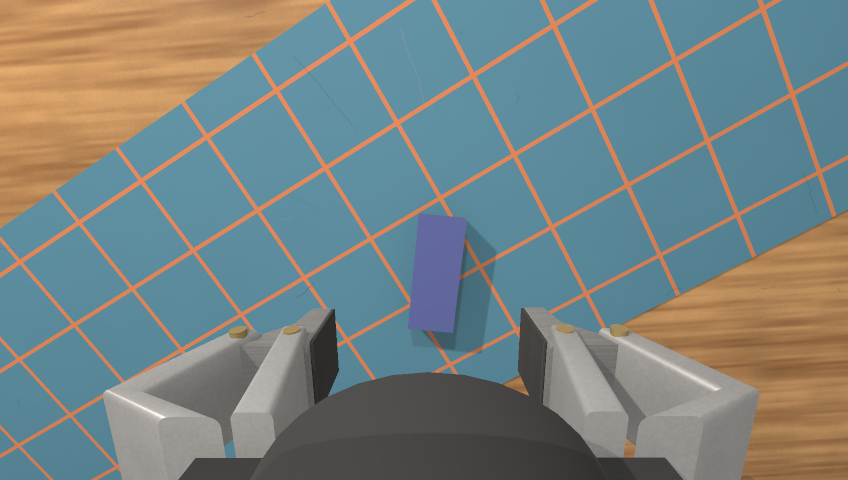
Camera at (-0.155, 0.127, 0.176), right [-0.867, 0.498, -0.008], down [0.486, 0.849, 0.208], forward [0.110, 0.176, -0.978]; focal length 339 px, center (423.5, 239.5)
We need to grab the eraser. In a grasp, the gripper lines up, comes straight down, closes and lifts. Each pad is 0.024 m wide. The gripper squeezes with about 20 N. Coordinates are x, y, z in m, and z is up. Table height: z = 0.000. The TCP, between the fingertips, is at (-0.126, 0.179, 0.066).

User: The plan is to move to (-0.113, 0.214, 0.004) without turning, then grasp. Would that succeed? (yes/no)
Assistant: no

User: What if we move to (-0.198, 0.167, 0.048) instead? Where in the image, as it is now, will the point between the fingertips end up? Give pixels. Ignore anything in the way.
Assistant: (578, 202)

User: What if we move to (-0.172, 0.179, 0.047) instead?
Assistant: (530, 261)
